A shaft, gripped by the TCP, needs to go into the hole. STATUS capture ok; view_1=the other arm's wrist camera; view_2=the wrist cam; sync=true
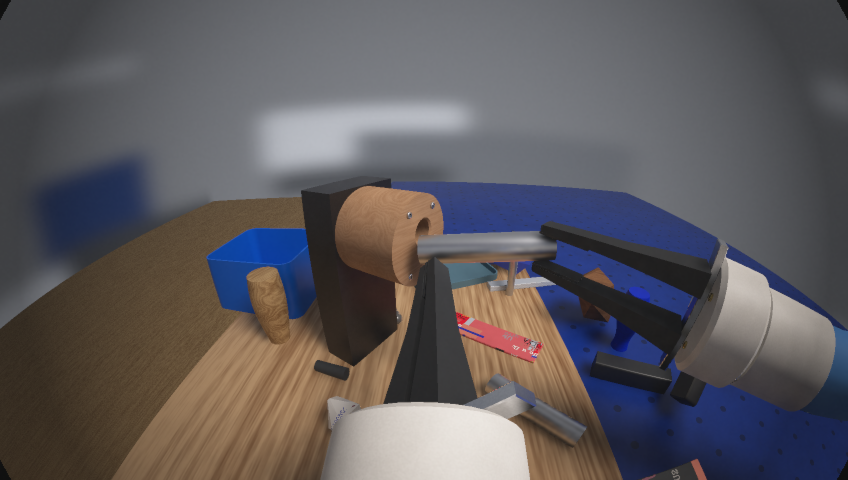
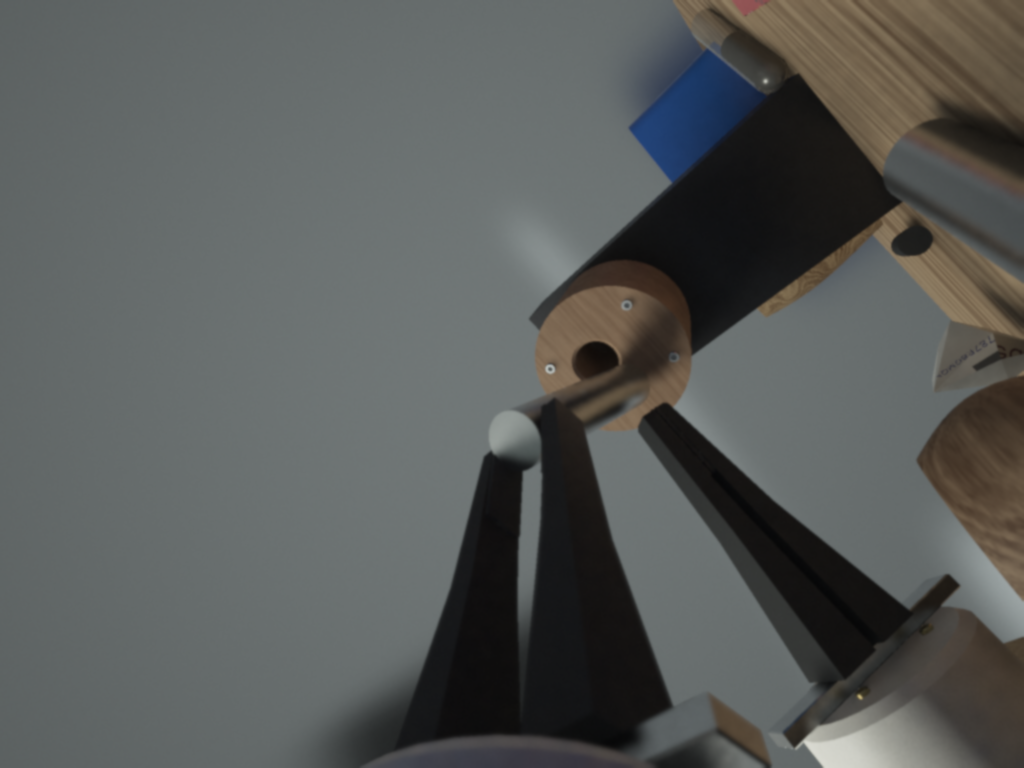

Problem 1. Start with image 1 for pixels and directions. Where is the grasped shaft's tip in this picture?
[420, 249]
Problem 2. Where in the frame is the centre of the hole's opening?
[423, 232]
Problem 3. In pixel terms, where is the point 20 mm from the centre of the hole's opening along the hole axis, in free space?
[446, 237]
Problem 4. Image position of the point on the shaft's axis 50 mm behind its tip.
[489, 247]
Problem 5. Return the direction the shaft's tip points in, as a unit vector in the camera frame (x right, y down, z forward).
[-0.97, 0.03, 0.23]
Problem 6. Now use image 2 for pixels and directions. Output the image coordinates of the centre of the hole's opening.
[596, 362]
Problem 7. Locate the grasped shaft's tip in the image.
[628, 385]
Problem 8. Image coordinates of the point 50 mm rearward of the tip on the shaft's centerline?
[579, 409]
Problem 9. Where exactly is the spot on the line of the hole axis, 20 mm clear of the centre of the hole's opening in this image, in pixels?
[590, 378]
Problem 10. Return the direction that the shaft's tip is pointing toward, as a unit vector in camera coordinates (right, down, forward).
[0.56, -0.19, 0.81]
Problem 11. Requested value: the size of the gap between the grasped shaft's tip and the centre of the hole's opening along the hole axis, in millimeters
8.0 mm
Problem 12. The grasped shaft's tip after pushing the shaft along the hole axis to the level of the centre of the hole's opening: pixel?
[629, 379]
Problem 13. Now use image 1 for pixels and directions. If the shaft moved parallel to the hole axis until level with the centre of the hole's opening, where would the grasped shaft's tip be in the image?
[411, 247]
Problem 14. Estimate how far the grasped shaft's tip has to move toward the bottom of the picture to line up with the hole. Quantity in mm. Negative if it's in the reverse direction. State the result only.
-13.0
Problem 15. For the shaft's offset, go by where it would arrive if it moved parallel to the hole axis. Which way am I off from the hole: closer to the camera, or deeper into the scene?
Closer to the camera.
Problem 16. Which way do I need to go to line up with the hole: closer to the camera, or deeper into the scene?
Deeper into the scene.
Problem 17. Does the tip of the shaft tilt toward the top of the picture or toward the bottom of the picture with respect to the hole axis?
Down
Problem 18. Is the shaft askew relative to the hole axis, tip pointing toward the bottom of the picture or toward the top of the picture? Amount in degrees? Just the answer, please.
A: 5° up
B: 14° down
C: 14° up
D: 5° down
B
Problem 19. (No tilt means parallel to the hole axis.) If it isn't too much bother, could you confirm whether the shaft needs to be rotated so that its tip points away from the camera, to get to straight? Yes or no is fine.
Yes
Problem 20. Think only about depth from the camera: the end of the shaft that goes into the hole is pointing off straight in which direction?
Toward the camera
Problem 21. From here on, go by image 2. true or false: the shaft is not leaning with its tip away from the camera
false
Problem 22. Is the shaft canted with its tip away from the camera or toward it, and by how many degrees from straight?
Tip away from the camera, 6°
